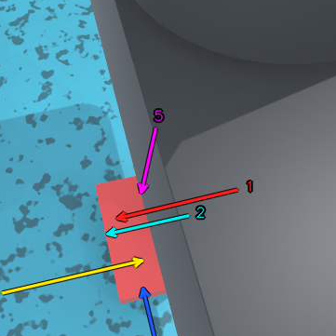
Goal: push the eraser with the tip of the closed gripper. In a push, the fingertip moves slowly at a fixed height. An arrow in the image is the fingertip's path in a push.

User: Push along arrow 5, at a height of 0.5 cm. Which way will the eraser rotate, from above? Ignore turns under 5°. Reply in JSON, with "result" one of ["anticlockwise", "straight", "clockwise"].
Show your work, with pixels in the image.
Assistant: The push goes from [155, 128] to [141, 192].
In the image, it goes mostly down.
The center of mass is at [131, 237].
The push's line passes through the center of mass.
Pushing down, through the center of mass, slides it with almost no turn.
Answer: {"result": "straight"}
